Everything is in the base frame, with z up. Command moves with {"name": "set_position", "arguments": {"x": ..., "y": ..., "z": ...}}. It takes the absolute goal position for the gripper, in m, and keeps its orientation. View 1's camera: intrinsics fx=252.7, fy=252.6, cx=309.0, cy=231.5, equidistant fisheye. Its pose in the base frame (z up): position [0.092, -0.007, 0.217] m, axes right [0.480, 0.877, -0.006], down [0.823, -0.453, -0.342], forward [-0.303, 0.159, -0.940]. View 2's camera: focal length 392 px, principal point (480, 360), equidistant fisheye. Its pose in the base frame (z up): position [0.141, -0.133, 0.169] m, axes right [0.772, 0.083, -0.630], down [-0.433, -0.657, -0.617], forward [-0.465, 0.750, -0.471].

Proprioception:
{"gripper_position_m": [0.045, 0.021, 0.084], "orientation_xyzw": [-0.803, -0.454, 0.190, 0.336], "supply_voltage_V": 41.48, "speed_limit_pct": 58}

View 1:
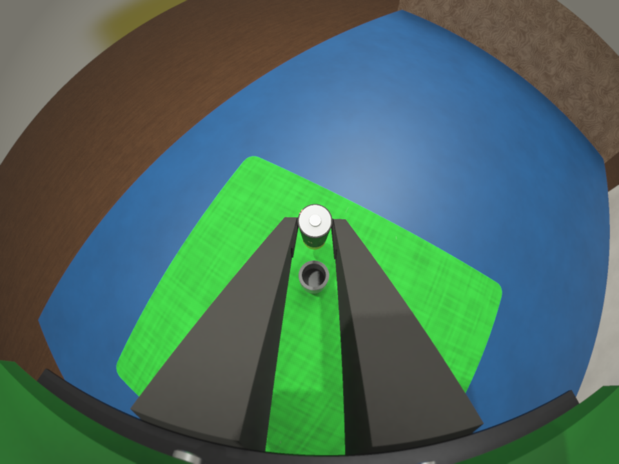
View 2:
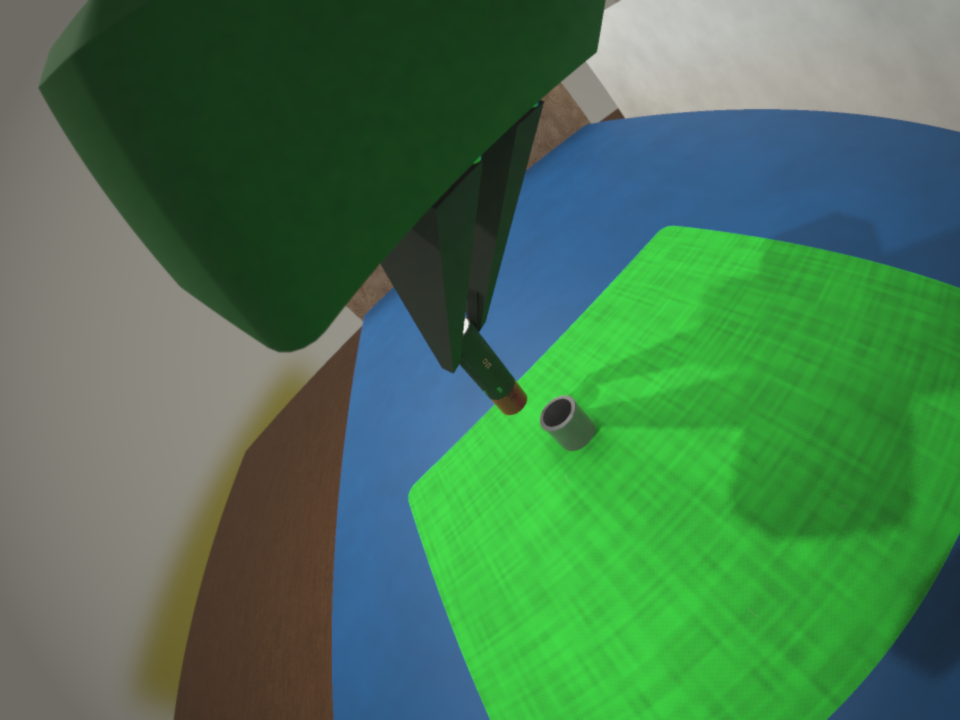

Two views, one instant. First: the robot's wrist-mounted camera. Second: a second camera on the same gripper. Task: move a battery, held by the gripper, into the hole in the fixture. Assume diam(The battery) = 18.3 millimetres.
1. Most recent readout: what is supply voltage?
41.48 V

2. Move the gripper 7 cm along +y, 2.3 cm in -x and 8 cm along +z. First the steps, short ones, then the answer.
Now at [0.045, 0.021, 0.084]
Move by [-0.023, 0.070, 0.080]
x: 0.045 - 0.023 = 0.022
y: 0.021 + 0.070 = 0.091
z: 0.084 + 0.080 = 0.164
So: {"name": "set_position", "arguments": {"x": 0.022, "y": 0.091, "z": 0.164}}
